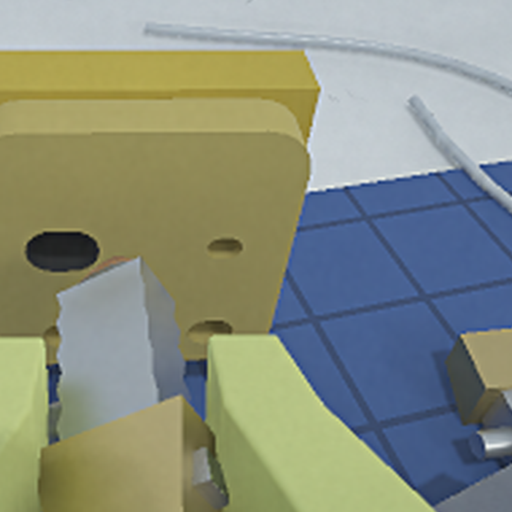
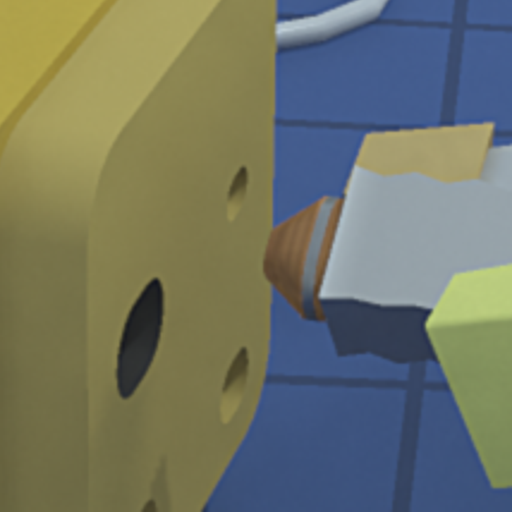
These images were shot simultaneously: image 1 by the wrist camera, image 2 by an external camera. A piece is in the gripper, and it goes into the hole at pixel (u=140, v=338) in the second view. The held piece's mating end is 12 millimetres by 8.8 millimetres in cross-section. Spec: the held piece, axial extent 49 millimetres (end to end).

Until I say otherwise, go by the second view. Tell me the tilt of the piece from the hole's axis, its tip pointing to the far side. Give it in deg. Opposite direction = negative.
1

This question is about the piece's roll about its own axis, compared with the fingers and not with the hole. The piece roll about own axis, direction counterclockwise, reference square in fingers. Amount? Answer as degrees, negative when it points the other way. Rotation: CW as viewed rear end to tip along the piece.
28

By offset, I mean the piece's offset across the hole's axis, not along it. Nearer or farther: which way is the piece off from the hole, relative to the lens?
Farther

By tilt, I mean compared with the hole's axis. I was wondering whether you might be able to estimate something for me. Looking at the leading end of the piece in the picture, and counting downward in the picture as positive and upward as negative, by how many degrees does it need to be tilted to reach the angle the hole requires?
-2°

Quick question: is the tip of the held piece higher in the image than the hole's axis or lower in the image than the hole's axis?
higher

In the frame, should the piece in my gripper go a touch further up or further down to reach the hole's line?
down

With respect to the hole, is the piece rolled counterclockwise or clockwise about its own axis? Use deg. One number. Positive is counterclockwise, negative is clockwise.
30

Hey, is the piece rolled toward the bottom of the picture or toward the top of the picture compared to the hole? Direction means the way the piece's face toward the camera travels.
down
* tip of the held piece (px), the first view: [114, 266]
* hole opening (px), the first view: [62, 251]
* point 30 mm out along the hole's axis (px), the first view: [61, 399]
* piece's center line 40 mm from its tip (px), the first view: [133, 499]
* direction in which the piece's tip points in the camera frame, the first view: [-0.08, -0.69, 0.72]
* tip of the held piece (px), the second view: [270, 252]
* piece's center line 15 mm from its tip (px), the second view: [428, 270]
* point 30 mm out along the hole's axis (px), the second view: [459, 388]
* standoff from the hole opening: 0.010 m
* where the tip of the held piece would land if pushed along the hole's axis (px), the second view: [171, 237]
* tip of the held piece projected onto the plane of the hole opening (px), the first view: [111, 224]

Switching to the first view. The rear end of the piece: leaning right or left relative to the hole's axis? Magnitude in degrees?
right, 1°

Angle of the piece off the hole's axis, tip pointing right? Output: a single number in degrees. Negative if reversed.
-1
